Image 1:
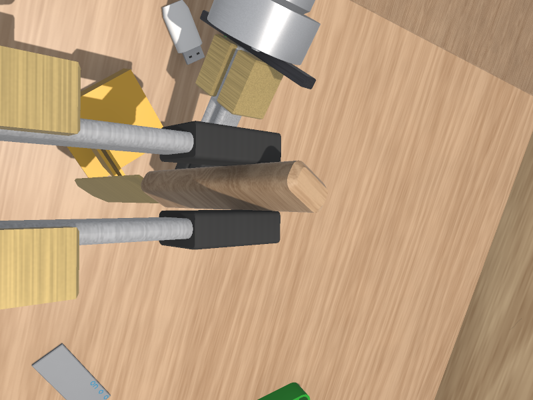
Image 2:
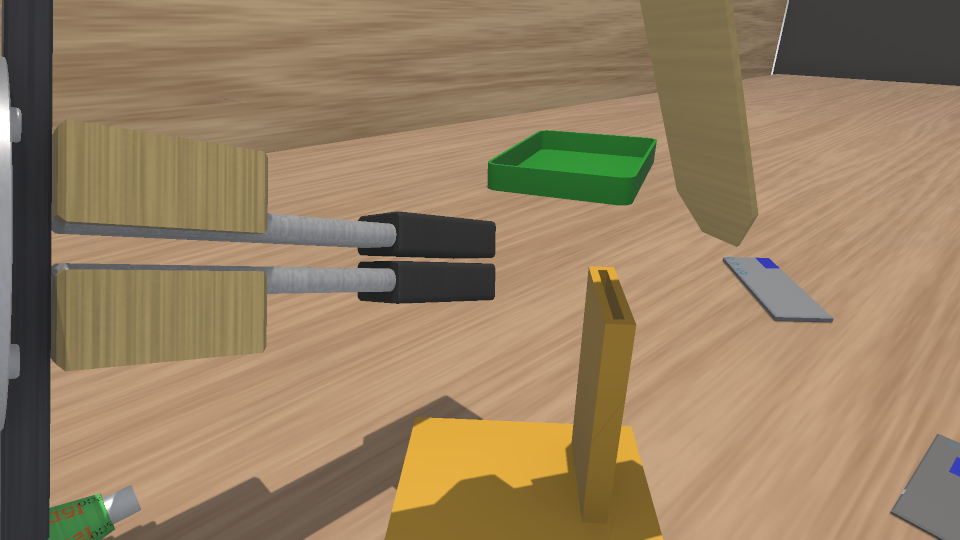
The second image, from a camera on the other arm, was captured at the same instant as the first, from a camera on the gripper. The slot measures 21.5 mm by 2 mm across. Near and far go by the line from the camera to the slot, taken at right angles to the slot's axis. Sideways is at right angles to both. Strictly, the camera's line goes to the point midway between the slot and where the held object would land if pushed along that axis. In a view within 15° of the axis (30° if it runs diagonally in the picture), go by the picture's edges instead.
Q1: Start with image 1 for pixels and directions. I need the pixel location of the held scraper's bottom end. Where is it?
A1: (85, 190)
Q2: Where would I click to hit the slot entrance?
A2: (112, 164)
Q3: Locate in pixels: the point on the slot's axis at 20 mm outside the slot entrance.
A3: (120, 172)
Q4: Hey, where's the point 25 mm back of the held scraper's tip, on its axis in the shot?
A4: (106, 190)
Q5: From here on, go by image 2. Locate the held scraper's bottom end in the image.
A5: (719, 238)
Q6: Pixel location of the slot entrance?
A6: (610, 292)
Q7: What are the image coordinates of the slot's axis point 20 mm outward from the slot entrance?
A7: (621, 197)
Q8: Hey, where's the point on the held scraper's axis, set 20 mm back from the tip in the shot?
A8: (704, 140)
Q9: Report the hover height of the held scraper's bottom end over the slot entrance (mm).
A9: 11.7
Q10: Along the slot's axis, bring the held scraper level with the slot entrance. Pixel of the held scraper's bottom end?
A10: (708, 292)
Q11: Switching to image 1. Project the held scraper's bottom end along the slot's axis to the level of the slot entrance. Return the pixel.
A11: (82, 185)
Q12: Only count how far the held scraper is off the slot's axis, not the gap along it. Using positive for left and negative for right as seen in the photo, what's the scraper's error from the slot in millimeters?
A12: +17.3 mm
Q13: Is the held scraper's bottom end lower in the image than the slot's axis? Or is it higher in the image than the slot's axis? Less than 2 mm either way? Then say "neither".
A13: Lower
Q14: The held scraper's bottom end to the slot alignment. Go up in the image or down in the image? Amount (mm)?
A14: 9.9 mm up
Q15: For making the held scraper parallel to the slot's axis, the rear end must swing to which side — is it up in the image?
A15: No
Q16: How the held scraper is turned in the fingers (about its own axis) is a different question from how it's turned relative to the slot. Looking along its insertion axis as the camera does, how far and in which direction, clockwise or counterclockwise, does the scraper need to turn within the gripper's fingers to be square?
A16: It needs to turn 32° counterclockwise in the fingers.
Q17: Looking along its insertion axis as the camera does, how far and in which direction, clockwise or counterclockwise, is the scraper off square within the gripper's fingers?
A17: It's 32° clockwise off square in the fingers.
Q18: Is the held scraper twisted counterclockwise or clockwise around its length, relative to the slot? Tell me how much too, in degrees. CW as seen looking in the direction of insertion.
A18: 21° counterclockwise
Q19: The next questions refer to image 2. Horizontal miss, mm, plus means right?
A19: 18.6 mm
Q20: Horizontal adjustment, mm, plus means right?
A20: -18.6 mm
